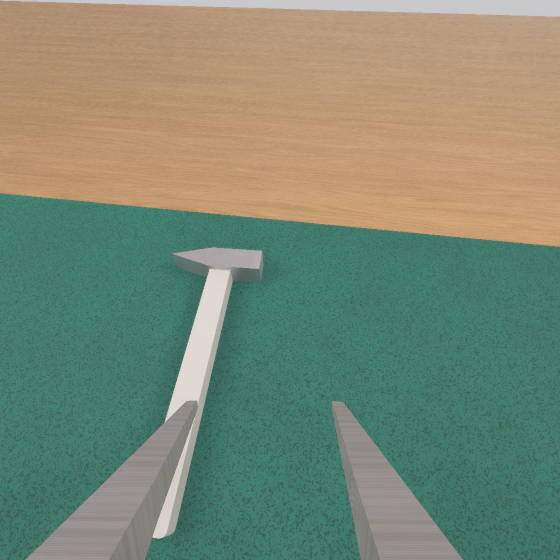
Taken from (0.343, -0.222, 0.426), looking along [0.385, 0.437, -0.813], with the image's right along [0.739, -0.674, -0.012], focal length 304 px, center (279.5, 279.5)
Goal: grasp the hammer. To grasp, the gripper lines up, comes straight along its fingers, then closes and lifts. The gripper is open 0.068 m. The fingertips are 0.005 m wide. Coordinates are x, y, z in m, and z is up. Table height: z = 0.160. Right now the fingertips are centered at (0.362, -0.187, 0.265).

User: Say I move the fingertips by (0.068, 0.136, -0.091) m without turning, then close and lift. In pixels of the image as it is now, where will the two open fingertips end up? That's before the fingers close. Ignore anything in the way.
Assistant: (200, 277) and (265, 277)

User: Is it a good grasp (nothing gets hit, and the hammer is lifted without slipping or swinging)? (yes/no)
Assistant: yes
